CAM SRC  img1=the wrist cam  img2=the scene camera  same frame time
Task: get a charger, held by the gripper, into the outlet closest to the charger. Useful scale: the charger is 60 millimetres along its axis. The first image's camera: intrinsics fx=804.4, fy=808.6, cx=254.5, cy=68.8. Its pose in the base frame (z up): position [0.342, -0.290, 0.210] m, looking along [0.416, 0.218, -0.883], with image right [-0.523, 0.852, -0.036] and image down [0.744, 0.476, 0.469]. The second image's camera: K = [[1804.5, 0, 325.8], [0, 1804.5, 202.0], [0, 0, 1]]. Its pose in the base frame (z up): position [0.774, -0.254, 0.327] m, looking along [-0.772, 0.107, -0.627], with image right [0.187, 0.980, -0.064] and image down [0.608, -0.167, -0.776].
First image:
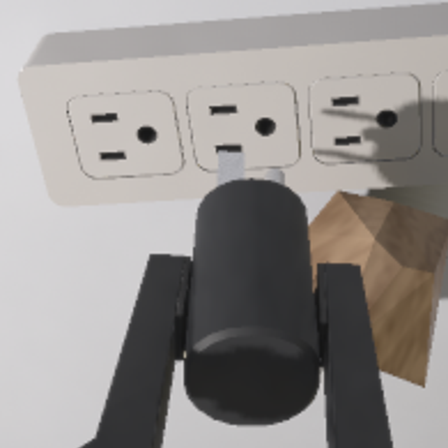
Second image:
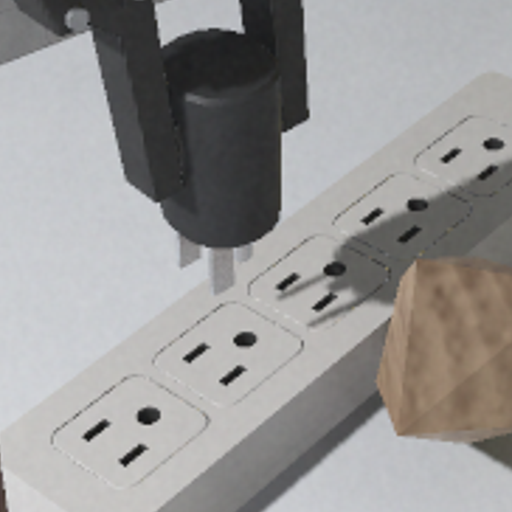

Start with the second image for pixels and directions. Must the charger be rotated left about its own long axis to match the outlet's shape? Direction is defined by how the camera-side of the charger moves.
no
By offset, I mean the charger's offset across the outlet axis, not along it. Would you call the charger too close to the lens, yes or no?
No
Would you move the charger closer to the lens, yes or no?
Yes
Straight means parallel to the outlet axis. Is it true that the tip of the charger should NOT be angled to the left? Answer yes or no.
yes
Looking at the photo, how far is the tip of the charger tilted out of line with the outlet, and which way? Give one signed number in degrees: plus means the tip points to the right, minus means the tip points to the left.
-4°
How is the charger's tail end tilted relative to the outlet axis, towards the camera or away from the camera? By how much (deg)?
towards, 2°
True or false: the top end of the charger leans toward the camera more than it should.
True
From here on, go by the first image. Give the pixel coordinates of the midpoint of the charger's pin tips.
(251, 174)
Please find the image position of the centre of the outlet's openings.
(244, 128)
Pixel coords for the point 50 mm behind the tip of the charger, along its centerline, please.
(251, 337)
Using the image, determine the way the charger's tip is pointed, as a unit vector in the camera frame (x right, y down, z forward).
[-0.01, -0.53, 0.85]
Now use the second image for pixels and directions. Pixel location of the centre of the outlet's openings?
(228, 352)
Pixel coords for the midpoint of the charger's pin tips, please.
(222, 267)
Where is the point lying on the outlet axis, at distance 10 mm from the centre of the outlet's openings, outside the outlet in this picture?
(224, 322)
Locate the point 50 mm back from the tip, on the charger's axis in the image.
(217, 101)
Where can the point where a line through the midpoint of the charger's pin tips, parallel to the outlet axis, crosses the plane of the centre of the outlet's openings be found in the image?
(232, 342)
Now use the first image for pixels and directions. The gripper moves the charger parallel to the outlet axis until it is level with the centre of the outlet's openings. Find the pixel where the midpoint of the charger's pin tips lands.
(255, 121)
